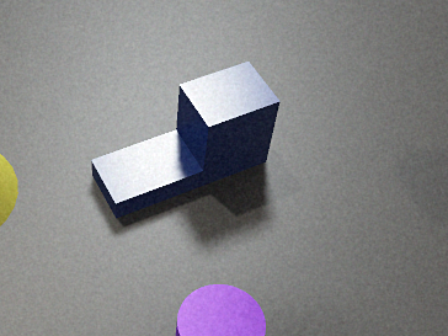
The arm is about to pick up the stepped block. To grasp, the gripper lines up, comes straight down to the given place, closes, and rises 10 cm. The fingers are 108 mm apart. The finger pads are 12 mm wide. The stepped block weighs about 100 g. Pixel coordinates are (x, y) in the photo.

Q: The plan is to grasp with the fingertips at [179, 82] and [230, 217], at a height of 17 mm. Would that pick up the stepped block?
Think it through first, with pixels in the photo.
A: Way in: clear.
The fingers overlap it by 36 mm from their tips.
Width at the pads: 37 mm
Once gripped, the pads press on it about 5° from head-on.
Weight: about 100 g
Center of mass: [204, 137], 2 mm horizontally from the middle of where it's gripped
The pads can hold that.
Answer: Yes
